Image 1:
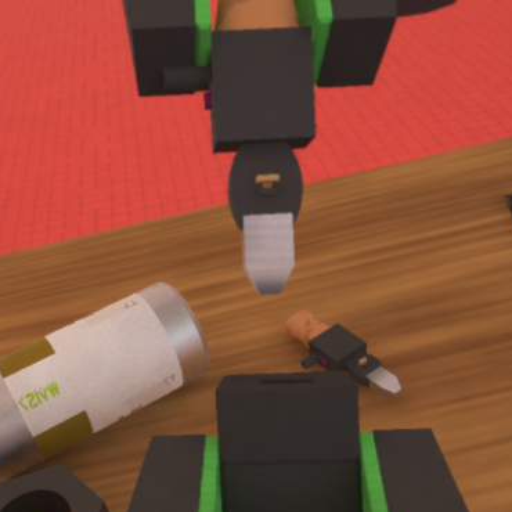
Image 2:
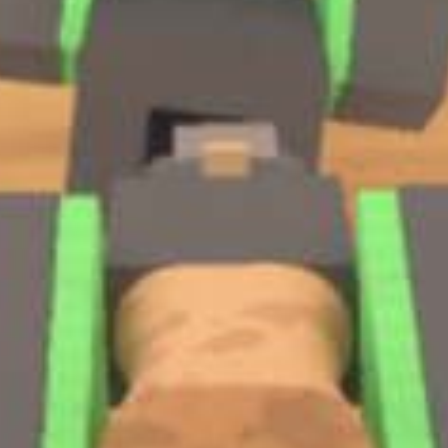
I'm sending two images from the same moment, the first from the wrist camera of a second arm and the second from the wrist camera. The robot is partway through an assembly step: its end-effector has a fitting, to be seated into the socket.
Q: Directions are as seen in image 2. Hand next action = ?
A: Twist the fitting 8.9° clockwise, as seen from its rear end. Shift the fitting 2.0 mm left and 4.2 mm to the far side. Then slide it straight in.
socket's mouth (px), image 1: x=285, y=380
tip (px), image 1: x=269, y=294
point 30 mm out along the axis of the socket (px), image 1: x=274, y=150
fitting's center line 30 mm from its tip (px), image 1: x=257, y=48
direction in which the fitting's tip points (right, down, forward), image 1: [0.06, 1.00, 0.07]
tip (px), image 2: x=224, y=136
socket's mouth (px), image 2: x=194, y=144
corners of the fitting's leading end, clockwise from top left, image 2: x=204, y=125, x=244, y=124, x=245, y=147, x=205, y=148
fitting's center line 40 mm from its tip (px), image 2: x=235, y=425
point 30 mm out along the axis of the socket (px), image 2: x=191, y=315
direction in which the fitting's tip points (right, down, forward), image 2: [0.10, -0.18, 0.98]
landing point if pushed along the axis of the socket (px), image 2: x=223, y=85
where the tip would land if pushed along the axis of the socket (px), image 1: x=273, y=385
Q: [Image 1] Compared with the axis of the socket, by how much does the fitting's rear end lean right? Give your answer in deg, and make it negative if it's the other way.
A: 0.0
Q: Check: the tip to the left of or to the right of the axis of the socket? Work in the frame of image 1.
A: left
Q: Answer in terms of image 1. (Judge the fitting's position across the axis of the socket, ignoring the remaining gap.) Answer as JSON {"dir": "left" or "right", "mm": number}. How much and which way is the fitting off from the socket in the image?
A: {"dir": "left", "mm": 1.5}
